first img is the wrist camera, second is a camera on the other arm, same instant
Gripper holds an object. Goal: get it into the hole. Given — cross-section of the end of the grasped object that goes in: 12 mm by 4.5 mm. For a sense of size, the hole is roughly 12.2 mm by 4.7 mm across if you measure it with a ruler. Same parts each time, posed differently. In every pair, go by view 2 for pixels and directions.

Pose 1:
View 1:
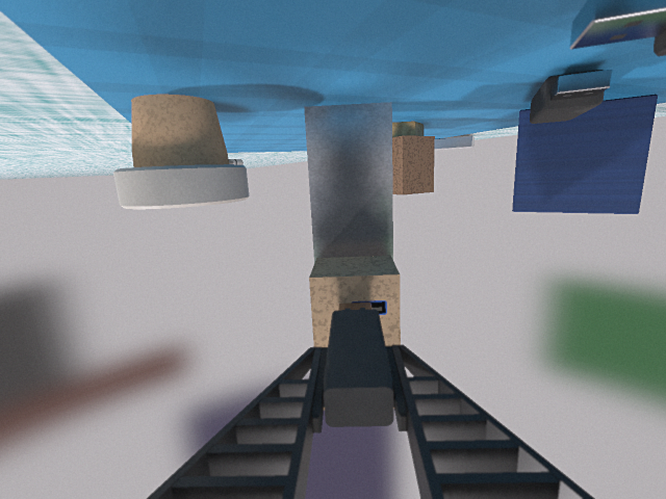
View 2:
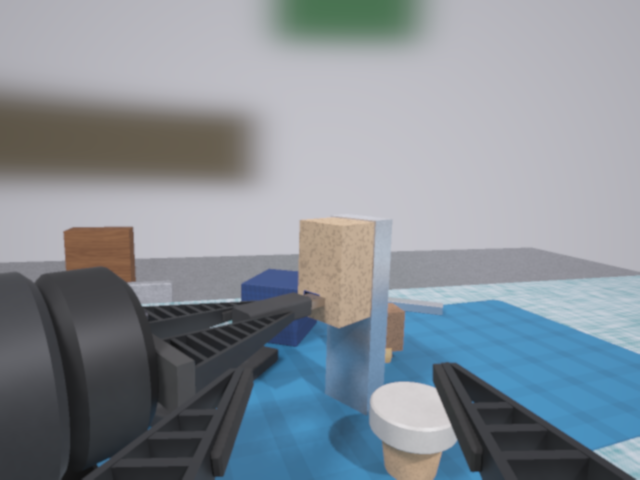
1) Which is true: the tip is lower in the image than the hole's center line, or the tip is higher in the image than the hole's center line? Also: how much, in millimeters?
lower, 2.2 mm
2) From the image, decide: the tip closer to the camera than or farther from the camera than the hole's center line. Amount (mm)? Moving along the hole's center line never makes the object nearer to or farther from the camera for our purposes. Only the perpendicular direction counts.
closer, 4.7 mm
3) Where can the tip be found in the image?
[317, 299]
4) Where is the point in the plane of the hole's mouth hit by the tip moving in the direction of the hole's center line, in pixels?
[318, 299]
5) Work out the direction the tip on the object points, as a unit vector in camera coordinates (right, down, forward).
[0.69, -0.09, 0.71]

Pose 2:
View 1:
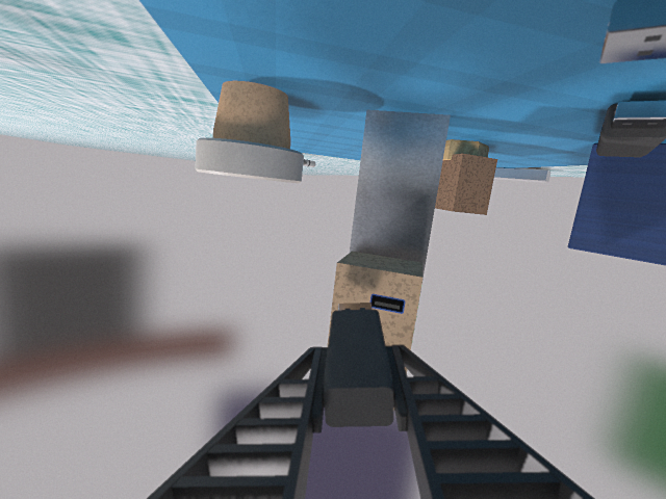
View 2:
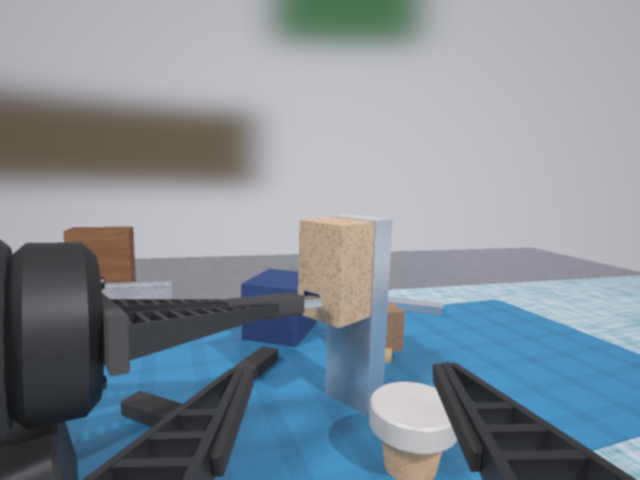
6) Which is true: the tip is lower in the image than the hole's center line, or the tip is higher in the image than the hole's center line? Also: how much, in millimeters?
lower, 2.8 mm
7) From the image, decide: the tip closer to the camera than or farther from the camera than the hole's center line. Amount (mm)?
closer, 10.7 mm
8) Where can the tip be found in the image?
[316, 300]
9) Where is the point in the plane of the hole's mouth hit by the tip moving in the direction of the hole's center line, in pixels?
[325, 298]
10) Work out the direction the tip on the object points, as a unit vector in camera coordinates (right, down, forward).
[0.84, -0.02, 0.55]

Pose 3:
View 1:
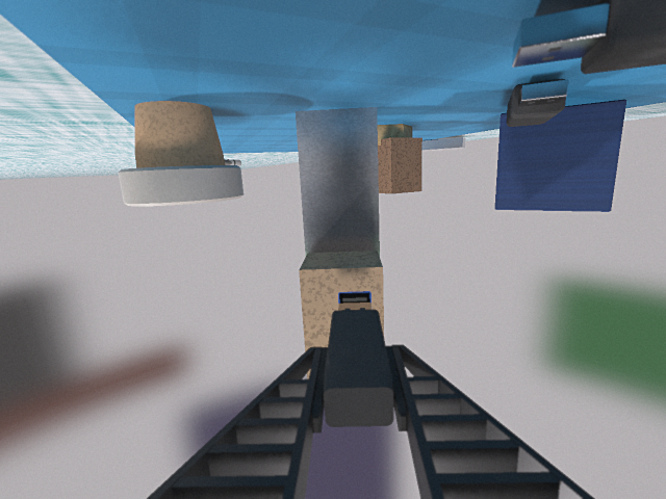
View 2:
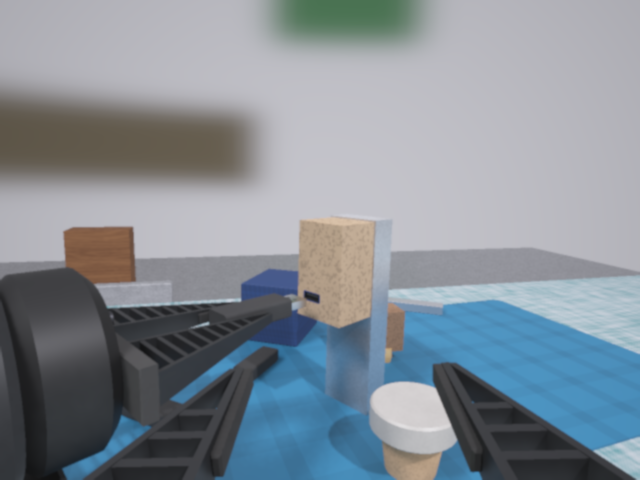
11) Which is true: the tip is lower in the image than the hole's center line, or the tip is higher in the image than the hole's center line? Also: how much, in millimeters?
0.0 mm
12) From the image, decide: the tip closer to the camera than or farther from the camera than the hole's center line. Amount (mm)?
0.0 mm
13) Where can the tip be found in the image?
[299, 300]
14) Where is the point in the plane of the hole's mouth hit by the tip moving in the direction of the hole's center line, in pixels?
[311, 296]
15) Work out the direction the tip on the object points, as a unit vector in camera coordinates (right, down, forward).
[0.69, -0.09, 0.71]

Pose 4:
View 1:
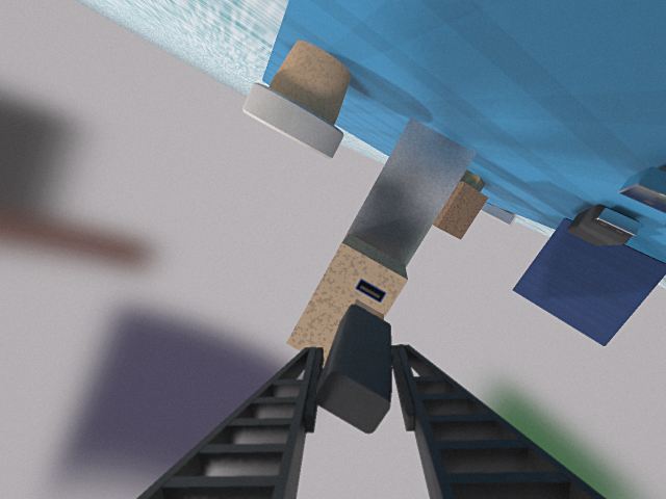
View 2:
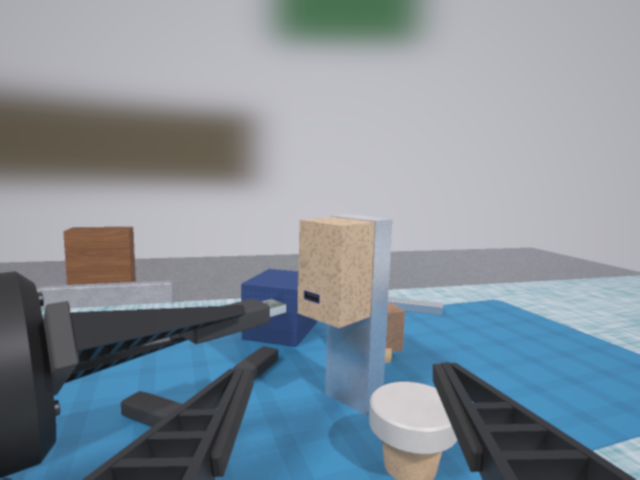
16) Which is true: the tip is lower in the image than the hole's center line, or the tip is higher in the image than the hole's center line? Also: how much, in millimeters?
0.0 mm
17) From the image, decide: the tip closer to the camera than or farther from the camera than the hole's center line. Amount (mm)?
farther, 0.1 mm
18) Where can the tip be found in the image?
[278, 305]
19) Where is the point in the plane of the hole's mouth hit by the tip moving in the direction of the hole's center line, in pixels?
[311, 296]
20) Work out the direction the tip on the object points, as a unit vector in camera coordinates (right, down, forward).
[0.69, -0.09, 0.72]
